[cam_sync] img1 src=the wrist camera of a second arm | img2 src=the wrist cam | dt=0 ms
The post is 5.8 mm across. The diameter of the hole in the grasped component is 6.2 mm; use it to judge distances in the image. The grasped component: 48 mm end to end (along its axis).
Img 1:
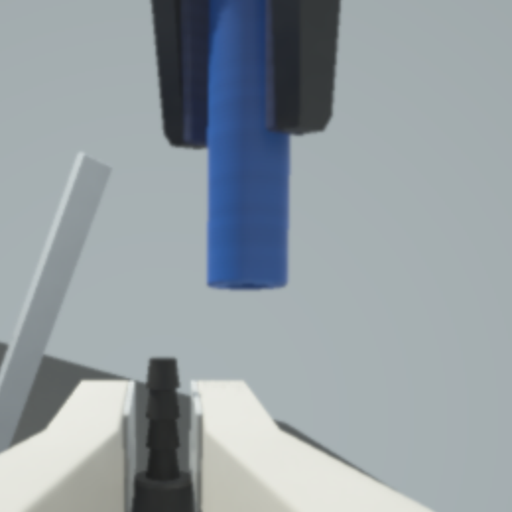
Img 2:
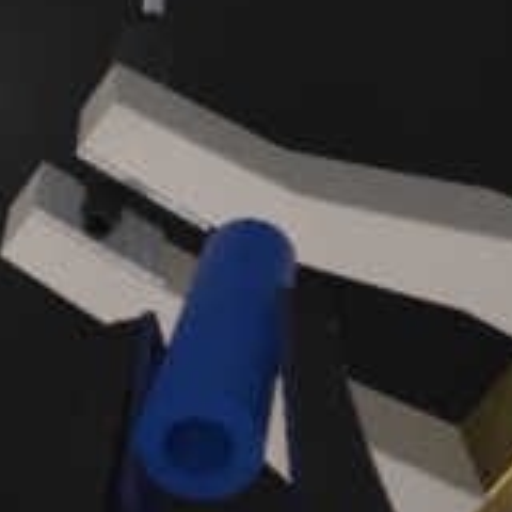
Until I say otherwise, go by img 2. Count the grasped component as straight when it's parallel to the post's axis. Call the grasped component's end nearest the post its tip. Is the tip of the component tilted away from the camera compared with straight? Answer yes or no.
yes

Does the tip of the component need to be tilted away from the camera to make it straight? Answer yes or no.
no

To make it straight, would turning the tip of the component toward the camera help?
Yes

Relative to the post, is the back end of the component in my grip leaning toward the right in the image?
No

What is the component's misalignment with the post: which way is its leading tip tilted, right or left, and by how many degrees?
Right, 6.2 degrees

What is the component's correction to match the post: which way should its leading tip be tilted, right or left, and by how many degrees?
Left, 6.2 degrees

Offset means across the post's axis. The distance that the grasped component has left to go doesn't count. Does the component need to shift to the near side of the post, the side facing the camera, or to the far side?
far

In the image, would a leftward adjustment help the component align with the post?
Yes

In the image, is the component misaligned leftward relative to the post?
No

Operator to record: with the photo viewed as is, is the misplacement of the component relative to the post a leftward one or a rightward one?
Rightward
